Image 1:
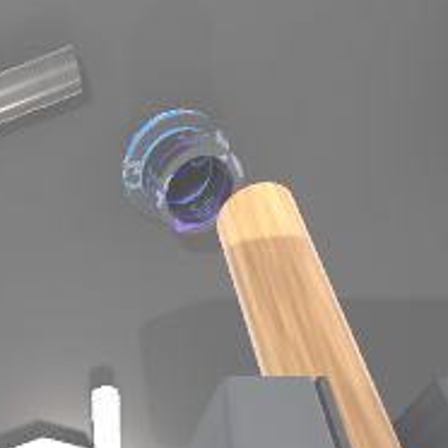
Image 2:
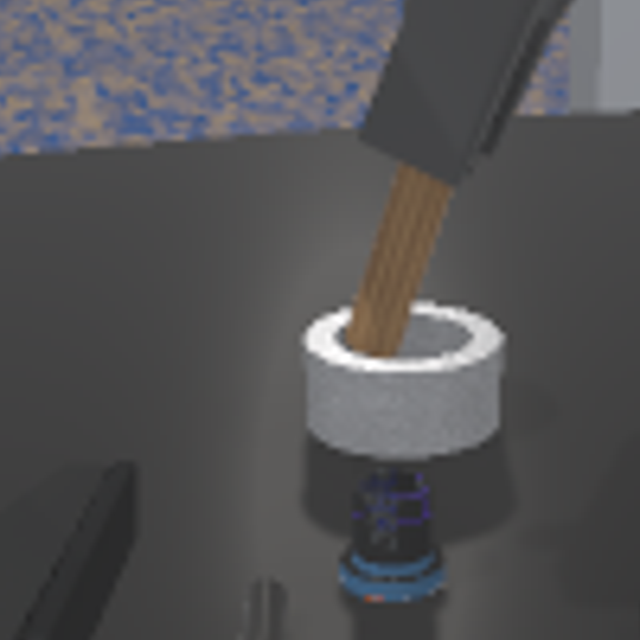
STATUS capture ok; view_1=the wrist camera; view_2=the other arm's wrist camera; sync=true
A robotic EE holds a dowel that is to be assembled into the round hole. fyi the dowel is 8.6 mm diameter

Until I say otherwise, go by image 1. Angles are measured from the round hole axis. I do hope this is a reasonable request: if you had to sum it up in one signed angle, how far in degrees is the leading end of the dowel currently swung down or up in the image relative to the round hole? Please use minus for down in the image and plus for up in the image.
+18°

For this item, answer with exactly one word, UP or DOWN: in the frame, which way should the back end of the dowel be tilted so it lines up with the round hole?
UP

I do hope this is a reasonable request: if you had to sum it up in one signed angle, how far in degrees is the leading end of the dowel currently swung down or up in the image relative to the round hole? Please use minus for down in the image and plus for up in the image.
+18°

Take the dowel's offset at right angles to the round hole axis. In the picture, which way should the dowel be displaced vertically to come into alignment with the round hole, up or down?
Down

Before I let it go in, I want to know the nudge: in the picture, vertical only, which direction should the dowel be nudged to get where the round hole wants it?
Down

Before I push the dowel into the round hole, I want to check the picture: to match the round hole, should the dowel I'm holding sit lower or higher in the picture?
lower
